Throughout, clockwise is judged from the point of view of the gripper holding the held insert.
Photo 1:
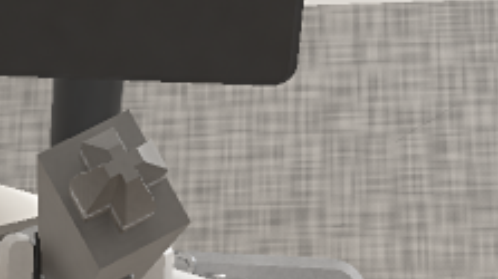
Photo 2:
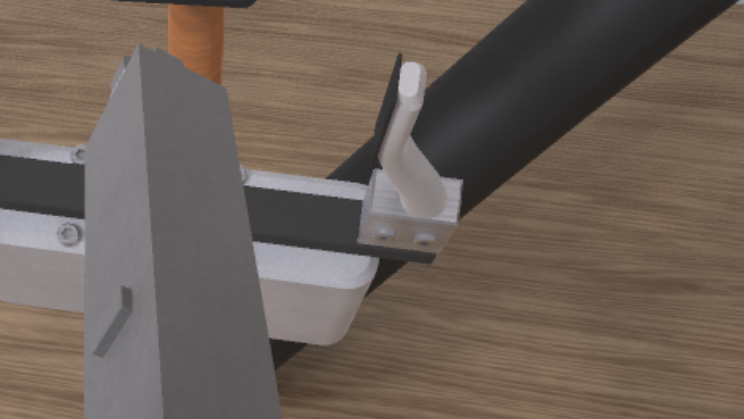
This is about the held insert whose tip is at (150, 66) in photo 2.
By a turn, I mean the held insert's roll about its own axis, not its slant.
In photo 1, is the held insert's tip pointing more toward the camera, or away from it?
toward

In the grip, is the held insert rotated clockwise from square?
yes

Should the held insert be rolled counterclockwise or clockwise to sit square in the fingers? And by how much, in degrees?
counterclockwise, 31.1°
